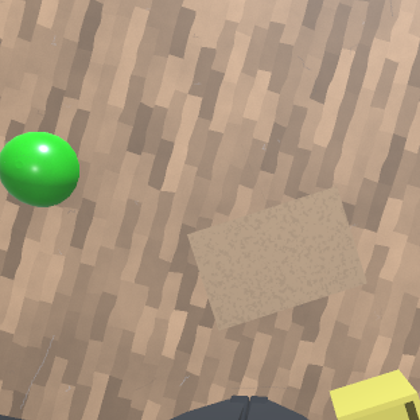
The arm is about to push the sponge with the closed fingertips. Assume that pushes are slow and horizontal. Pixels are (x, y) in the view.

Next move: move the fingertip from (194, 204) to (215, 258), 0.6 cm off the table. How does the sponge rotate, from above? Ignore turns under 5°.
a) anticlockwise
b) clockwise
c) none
a
